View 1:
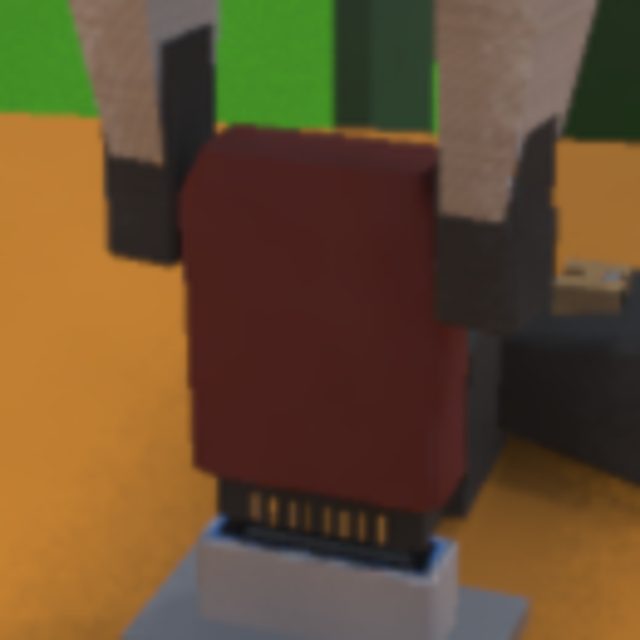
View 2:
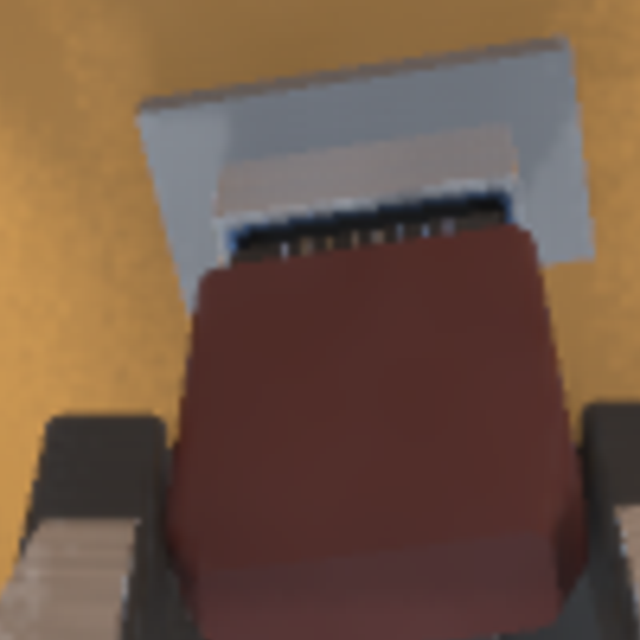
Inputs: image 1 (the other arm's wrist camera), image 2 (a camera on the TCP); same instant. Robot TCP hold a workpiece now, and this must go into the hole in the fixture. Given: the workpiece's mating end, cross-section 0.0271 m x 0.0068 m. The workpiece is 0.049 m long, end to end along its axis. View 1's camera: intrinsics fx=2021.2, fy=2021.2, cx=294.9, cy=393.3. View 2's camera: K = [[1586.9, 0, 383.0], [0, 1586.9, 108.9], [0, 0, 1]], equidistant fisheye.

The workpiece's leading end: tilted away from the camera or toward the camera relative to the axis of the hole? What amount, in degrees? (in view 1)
0°
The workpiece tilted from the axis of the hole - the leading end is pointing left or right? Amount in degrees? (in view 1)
0°
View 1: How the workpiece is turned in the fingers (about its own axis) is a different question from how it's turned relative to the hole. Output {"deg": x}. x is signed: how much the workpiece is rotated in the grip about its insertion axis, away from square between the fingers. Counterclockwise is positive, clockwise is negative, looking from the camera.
{"deg": 8}
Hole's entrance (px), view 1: [326, 539]
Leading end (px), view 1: [327, 521]
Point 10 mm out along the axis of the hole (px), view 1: [325, 469]
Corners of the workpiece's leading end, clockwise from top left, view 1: [237, 491], [440, 526], [423, 553], [216, 516]
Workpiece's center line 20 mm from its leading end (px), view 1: [326, 377]
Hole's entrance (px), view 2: [372, 244]
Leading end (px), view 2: [371, 258]
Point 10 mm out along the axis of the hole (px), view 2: [373, 298]
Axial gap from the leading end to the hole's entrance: 2.6 mm
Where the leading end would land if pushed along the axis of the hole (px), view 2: [371, 245]
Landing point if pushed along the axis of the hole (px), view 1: [327, 539]
